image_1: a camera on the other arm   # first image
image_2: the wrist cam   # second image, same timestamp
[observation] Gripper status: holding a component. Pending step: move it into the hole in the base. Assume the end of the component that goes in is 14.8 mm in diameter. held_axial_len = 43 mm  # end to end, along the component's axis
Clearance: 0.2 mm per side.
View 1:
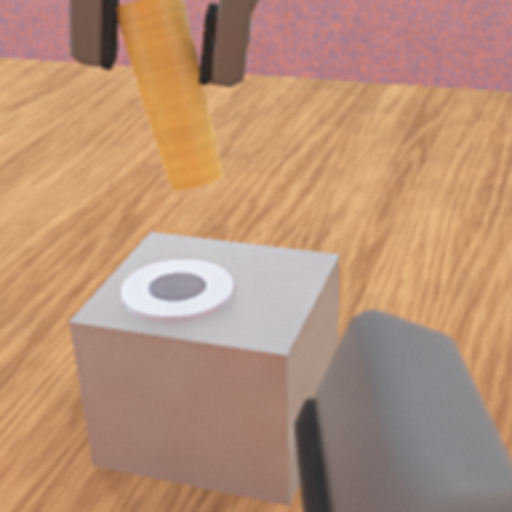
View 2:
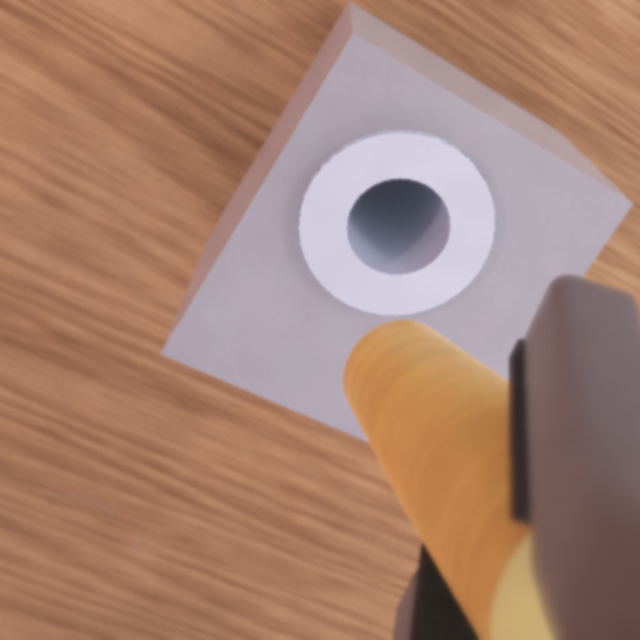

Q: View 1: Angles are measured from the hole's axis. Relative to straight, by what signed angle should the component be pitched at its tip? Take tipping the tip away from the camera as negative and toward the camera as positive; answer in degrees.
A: -13.2°
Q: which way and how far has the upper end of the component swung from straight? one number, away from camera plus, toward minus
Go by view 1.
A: +13.2°
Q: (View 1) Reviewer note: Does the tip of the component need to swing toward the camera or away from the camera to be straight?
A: The tip needs to swing 13.2° away from the camera.
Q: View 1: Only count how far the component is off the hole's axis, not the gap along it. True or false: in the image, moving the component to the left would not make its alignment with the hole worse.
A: True
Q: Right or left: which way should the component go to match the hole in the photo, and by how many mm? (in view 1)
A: Left, 7.1 mm
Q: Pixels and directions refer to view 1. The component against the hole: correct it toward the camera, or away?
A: away
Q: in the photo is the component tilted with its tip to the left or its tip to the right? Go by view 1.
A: right
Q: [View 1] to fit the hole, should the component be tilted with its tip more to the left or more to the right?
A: left
